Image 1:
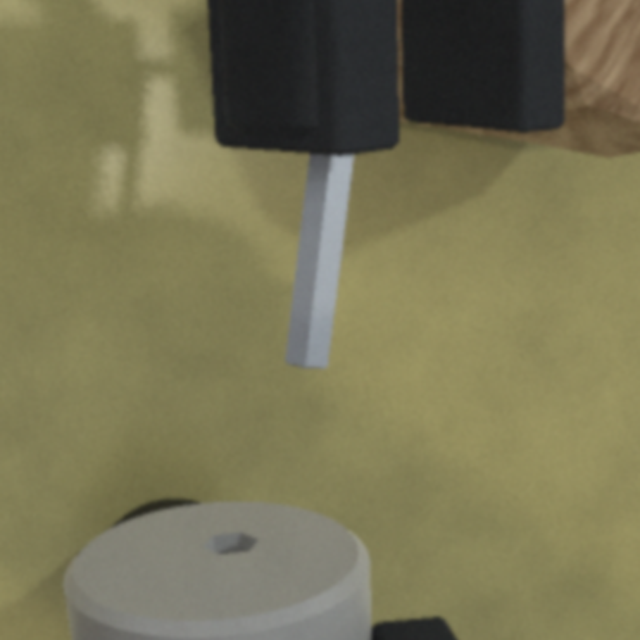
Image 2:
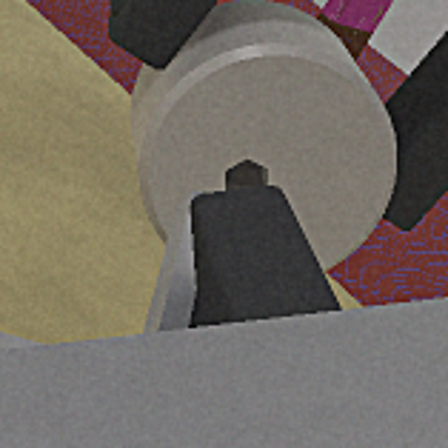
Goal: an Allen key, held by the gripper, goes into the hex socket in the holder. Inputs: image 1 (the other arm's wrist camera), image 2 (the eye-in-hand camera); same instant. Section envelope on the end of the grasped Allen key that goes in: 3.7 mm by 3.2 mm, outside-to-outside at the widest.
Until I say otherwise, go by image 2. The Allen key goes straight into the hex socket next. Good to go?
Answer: Not yet. Swing the Allen key's back end 9° to the right and 5° further from the camera, pivoting on its tip. Twist it 15° clockwise, as seen from its back end. Shift the Allen key 4.5 mm to the right and 4.9 mm further from the camera. Then push it straight in.
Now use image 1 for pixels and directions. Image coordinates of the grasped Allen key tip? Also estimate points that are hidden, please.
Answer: (306, 365)
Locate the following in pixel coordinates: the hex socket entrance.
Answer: (230, 543)
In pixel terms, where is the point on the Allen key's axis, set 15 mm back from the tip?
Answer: (330, 168)
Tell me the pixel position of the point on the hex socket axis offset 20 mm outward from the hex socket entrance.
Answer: (213, 294)
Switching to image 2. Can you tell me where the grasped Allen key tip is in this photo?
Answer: (199, 209)
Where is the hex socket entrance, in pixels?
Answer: (246, 181)
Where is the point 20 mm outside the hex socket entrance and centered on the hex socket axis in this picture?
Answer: (279, 278)
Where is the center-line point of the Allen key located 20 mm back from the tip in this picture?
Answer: (175, 316)
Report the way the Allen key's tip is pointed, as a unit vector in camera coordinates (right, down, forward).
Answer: [0.10, -0.38, 0.92]
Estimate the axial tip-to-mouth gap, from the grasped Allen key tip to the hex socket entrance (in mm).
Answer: 14.0 mm
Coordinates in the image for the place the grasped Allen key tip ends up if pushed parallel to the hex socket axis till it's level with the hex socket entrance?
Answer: (184, 147)
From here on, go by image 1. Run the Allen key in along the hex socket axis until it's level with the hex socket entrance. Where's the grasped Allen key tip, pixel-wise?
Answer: (313, 534)
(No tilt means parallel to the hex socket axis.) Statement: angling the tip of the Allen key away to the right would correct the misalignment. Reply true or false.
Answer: true
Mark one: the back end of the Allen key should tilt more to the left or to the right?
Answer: left
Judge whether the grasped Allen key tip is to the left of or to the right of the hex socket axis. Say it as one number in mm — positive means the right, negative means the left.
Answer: 6.6
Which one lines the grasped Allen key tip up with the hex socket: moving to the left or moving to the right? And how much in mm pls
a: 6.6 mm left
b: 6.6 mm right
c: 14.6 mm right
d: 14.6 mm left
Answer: a
